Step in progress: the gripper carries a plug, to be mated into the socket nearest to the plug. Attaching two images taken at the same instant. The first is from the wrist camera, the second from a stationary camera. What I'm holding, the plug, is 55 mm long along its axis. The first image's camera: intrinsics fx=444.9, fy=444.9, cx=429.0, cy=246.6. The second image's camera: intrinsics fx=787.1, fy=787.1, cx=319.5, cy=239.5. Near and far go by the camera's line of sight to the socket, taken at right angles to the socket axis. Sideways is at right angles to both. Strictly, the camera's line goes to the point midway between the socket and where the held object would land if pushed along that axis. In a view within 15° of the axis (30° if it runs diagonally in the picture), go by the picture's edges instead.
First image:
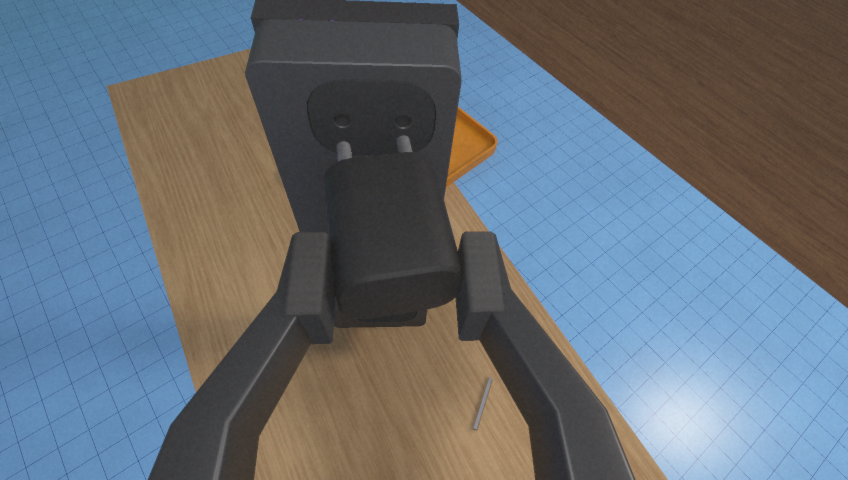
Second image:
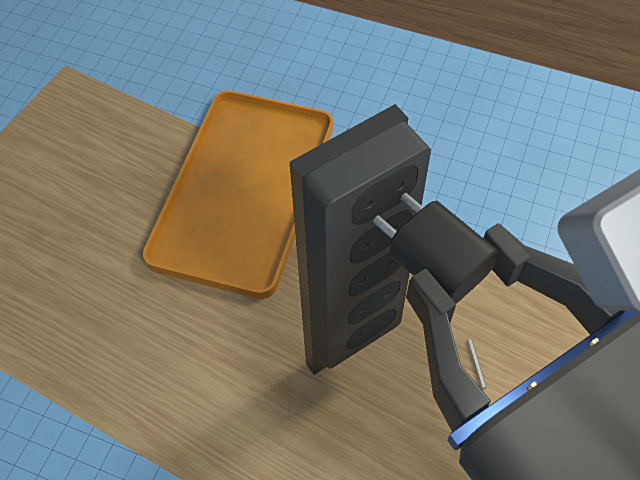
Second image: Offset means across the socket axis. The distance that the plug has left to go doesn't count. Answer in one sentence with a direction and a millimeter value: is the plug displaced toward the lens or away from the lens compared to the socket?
It is displaced 5 mm away from the lens.

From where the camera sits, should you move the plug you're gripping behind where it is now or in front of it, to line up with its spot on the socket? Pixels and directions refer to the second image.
In front

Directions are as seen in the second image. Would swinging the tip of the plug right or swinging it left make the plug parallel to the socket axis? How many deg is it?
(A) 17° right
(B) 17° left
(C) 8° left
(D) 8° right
D

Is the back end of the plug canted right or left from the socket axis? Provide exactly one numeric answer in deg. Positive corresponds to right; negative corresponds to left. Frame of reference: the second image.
+8

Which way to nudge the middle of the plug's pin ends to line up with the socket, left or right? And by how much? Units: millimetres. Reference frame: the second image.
Right, 2 mm
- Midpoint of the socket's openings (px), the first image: [372, 121]
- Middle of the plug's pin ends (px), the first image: [373, 142]
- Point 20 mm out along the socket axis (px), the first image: [371, 170]
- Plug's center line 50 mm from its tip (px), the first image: [398, 280]
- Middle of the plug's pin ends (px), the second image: [389, 207]
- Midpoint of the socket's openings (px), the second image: [385, 195]
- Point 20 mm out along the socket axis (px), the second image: [410, 224]
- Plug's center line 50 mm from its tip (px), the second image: [466, 273]
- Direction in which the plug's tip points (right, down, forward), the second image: [-0.68, -0.62, 0.39]
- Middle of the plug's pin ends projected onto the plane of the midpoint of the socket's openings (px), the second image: [384, 201]
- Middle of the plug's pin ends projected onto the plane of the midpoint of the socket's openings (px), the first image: [373, 133]
